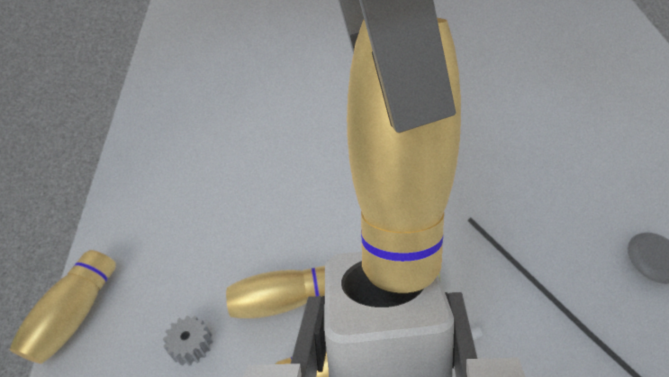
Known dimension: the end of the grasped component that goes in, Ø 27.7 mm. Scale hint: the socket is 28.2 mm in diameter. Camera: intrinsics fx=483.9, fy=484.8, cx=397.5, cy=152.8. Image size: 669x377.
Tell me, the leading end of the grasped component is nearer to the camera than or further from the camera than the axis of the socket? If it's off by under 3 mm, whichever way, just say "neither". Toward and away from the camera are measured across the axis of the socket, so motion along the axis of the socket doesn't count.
neither
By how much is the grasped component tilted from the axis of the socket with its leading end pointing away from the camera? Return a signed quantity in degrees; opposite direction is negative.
0
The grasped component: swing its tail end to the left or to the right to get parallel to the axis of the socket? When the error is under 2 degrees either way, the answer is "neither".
neither
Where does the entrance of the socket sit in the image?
(383, 279)
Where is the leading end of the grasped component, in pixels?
(401, 270)
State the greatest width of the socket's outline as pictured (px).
79 px
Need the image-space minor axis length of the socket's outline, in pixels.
47 px
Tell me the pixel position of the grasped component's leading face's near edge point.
(402, 292)
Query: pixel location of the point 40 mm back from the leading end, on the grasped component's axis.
(403, 165)
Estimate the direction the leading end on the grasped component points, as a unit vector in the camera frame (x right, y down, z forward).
[-0.01, 0.93, 0.36]
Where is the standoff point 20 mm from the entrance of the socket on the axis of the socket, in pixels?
(382, 230)
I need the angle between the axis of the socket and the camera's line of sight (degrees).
55 degrees
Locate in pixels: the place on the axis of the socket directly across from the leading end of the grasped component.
(383, 269)
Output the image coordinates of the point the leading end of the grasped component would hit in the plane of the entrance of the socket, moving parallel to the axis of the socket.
(401, 280)
